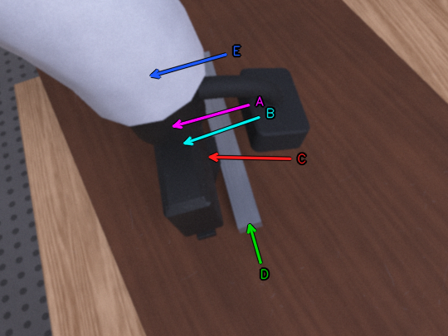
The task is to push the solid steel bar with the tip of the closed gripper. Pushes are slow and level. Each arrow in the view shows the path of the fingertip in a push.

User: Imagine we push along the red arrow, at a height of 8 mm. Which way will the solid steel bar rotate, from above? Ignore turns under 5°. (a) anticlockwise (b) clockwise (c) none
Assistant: b
